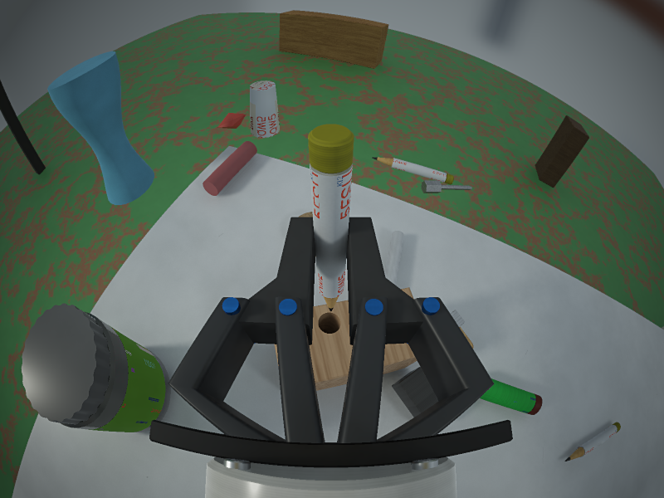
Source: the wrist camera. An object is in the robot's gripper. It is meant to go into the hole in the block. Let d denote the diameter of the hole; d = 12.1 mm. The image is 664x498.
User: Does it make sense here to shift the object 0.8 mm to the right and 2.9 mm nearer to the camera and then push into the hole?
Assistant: No. Swing the object's back end 6° to the right and 3° nearer to the camera, pivoting on its lower end. Then make that move, and push it straight in.
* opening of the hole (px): (329, 323)
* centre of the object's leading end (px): (331, 310)
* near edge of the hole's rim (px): (326, 333)
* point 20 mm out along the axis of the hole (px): (333, 309)
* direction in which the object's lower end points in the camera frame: [0.00, 0.61, 0.79]
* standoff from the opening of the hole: 10.7 mm
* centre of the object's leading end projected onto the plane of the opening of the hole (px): (329, 317)
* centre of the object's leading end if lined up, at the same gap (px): (331, 316)
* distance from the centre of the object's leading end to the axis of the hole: 3.0 mm
